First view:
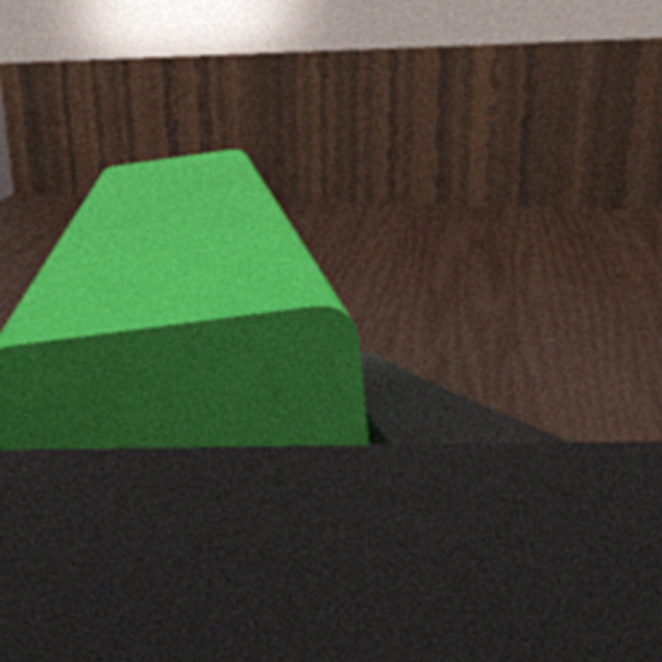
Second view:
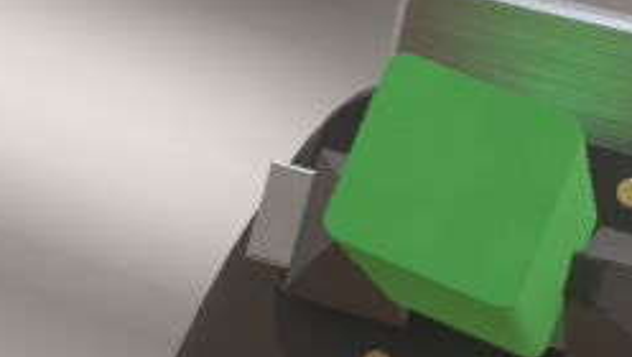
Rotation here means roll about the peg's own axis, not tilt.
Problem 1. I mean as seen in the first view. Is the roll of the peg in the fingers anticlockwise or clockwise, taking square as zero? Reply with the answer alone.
anticlockwise

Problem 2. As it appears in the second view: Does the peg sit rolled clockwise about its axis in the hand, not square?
yes

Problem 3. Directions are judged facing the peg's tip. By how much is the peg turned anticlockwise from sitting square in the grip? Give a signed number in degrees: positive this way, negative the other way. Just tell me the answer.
-7
